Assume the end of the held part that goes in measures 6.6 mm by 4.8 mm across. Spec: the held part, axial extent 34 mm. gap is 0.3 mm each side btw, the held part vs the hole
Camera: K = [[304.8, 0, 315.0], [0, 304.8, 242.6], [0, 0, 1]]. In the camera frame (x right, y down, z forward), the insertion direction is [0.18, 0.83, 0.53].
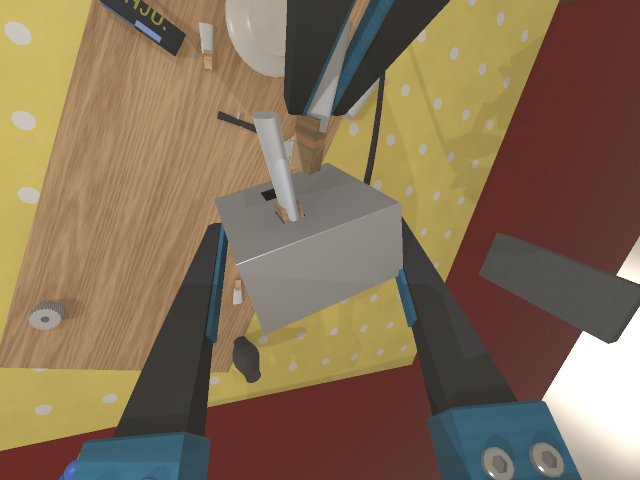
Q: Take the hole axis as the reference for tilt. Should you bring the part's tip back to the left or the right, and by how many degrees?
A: The right, 18°
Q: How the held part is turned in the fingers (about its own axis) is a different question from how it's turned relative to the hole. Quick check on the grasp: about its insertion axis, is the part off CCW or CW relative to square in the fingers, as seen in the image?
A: CCW
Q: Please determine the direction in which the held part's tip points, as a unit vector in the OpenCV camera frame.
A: [-0.15, 0.75, 0.64]
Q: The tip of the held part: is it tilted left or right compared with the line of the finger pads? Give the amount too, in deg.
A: 0 degrees
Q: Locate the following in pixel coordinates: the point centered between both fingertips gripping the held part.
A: [313, 108]
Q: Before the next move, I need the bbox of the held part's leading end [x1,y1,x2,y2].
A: [290, 161, 320, 176]
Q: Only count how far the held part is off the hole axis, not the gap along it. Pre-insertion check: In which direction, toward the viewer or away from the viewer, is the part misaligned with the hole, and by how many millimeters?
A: Away from the viewer, 1.5 mm
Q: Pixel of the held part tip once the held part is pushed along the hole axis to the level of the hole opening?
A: [308, 183]
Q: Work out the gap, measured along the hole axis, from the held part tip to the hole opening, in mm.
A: 4.4 mm
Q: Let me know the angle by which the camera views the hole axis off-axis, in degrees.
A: 68 degrees
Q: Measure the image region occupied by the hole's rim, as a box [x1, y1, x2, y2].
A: [260, 186, 285, 201]
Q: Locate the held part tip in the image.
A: [305, 168]
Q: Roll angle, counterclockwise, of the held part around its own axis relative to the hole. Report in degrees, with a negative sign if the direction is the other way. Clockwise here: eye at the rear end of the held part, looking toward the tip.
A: 28
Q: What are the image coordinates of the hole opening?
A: [272, 193]
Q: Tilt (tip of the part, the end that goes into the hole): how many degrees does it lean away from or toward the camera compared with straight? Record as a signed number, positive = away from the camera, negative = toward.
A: 11°
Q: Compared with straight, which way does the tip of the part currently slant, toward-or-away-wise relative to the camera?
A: Away from the camera
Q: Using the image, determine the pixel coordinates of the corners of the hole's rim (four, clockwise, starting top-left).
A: [260, 192], [278, 186], [285, 194], [266, 201]
